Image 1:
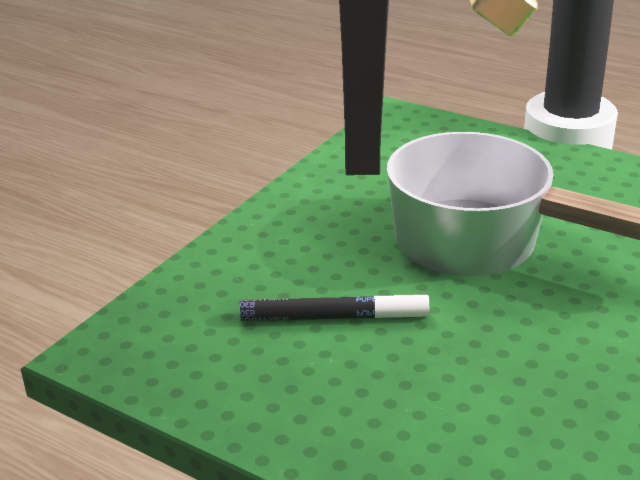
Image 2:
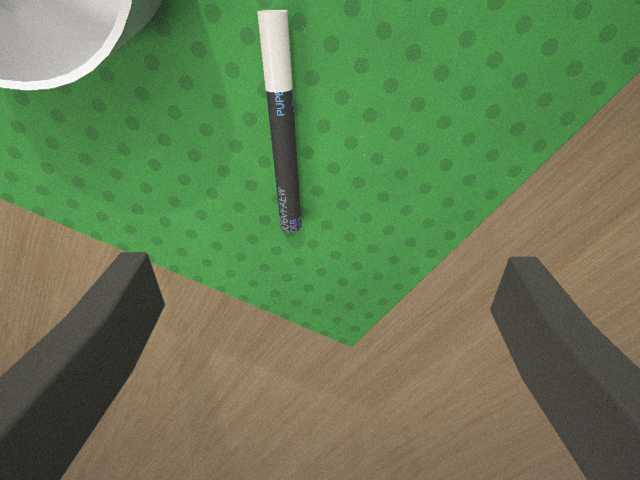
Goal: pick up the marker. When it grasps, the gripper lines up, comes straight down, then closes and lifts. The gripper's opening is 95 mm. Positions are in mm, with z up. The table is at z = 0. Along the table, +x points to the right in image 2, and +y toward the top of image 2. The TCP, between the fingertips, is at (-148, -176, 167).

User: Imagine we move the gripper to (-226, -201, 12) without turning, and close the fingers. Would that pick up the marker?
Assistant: No

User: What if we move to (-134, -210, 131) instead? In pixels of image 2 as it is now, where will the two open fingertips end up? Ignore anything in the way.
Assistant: (244, 284) and (478, 288)

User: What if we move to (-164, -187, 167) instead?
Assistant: (113, 308) and (433, 313)

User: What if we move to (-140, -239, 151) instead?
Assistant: (230, 367) and (461, 372)

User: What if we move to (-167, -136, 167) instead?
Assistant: (26, 145) and (461, 148)

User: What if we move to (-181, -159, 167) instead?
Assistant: (10, 230) and (382, 234)

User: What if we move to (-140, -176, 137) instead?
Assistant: (210, 222) and (488, 225)
